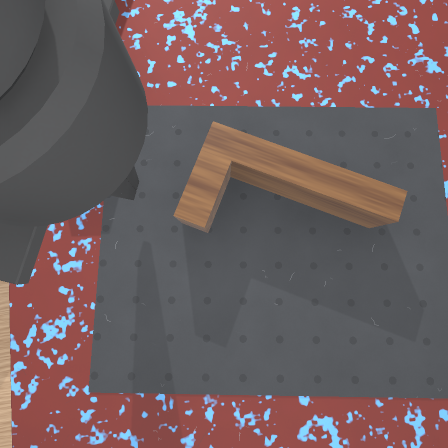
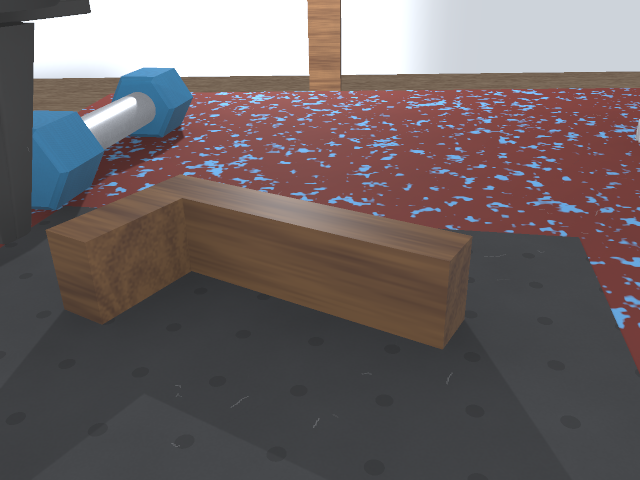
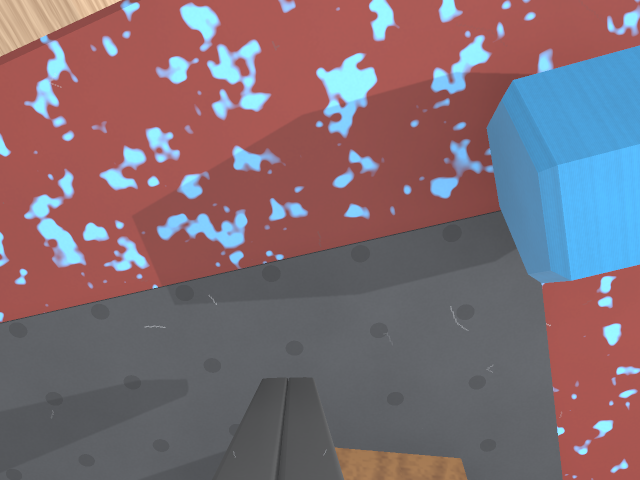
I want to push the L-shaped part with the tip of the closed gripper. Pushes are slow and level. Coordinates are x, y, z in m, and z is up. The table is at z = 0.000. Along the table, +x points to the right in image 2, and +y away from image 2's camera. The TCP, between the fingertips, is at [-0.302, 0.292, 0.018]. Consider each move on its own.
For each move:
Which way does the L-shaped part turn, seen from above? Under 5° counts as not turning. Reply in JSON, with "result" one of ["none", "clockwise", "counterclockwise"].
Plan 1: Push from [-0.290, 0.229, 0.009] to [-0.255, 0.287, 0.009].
{"result": "clockwise"}
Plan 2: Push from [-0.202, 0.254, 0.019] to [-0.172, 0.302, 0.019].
{"result": "counterclockwise"}
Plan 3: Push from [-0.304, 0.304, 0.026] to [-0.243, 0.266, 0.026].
{"result": "counterclockwise"}
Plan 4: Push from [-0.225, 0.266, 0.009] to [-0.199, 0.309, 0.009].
{"result": "clockwise"}
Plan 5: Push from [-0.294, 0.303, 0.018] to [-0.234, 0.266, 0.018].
{"result": "counterclockwise"}
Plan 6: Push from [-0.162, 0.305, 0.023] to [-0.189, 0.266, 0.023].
{"result": "clockwise"}
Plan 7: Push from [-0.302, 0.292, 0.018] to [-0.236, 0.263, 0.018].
{"result": "counterclockwise"}
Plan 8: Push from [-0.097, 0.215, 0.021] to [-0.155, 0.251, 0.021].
{"result": "none"}
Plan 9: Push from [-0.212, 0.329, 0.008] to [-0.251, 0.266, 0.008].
{"result": "counterclockwise"}
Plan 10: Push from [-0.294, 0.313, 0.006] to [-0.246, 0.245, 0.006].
{"result": "counterclockwise"}
